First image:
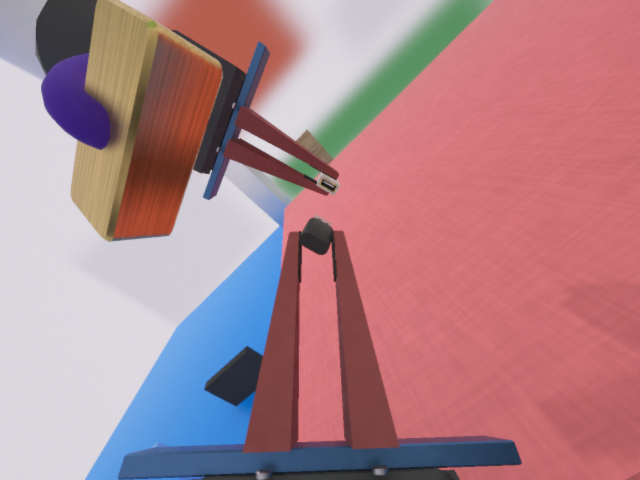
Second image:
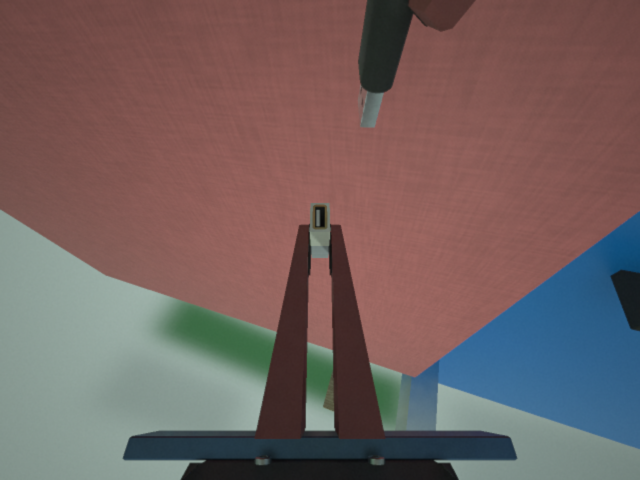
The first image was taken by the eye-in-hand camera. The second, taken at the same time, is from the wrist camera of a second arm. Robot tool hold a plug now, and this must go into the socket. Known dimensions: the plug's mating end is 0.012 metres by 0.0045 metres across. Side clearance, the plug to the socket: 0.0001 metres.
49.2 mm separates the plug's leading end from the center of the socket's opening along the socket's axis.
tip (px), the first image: [322, 221]
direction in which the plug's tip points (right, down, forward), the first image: [0.12, -0.36, 0.93]
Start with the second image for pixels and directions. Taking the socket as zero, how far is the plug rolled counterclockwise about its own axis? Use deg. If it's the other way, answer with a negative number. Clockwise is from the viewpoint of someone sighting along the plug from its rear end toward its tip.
0
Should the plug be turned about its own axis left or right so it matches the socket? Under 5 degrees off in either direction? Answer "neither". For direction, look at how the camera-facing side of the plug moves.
neither
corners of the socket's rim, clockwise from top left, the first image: [323, 179], [336, 186], [333, 191], [320, 184]
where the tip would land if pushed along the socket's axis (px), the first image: [323, 202]
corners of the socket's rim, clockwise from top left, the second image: [315, 206], [324, 206], [325, 227], [314, 227]
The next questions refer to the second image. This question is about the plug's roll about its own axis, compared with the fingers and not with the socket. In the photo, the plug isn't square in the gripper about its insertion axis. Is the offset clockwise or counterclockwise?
Clockwise
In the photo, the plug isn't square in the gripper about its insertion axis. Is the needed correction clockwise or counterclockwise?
Counterclockwise
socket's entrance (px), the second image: [319, 216]
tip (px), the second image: [365, 114]
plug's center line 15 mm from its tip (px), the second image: [377, 61]
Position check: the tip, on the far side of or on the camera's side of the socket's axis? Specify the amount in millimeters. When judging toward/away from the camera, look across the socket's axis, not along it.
4.3 mm to the far side
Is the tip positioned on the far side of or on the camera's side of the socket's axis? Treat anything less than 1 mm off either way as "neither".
far side
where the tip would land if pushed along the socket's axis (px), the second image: [349, 211]
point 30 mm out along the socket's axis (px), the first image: [328, 193]
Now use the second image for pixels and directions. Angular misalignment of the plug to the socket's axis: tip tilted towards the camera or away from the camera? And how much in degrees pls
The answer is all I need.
6 degrees away
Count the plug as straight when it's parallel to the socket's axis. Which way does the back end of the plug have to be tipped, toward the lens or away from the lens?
Away from the lens
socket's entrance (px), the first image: [328, 185]
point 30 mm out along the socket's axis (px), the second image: [319, 168]
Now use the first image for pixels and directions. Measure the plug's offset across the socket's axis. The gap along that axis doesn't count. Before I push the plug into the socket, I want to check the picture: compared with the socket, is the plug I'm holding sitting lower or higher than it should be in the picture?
lower
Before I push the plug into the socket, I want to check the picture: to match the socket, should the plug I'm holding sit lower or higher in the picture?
higher
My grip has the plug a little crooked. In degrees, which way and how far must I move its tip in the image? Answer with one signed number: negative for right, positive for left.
6°
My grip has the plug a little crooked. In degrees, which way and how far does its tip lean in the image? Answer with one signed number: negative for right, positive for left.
-6°
